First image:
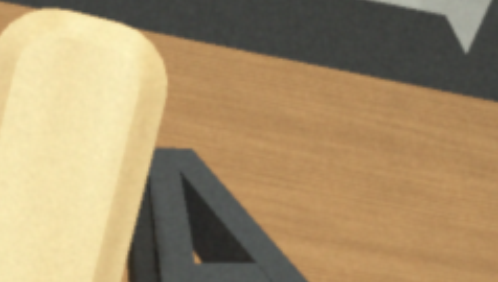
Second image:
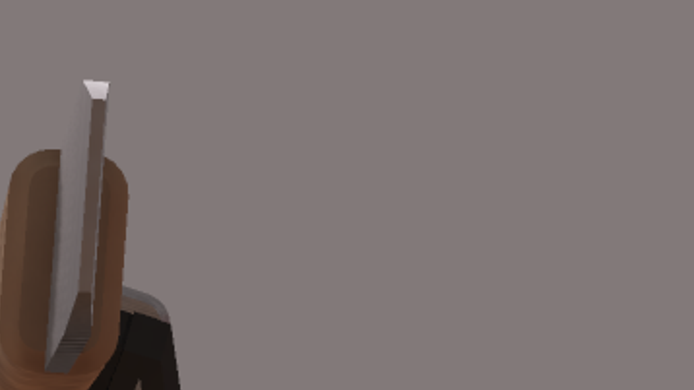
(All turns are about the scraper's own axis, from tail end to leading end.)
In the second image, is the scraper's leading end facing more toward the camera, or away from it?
toward

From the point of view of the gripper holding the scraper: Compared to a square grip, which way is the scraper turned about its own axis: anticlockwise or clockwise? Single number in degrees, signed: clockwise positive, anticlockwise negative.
14
